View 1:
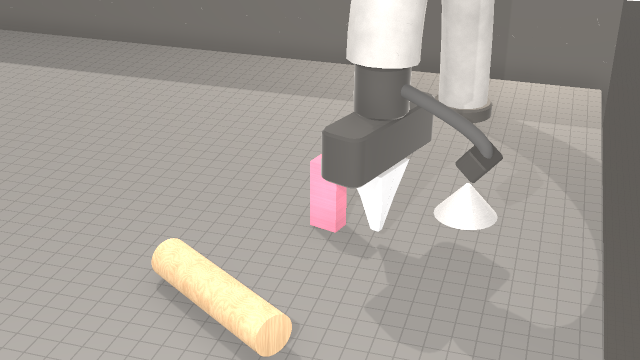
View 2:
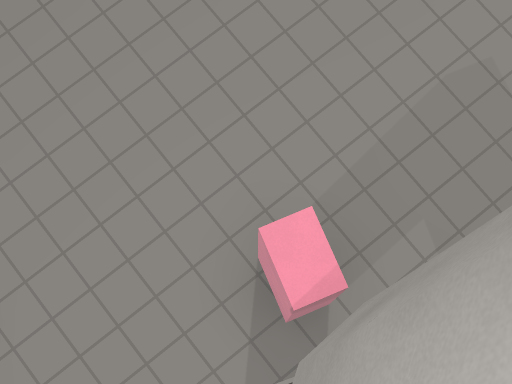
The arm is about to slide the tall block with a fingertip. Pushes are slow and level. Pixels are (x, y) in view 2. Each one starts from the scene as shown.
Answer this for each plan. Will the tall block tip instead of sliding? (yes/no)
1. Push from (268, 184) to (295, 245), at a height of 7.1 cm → yes
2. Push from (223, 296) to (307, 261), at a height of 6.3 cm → yes
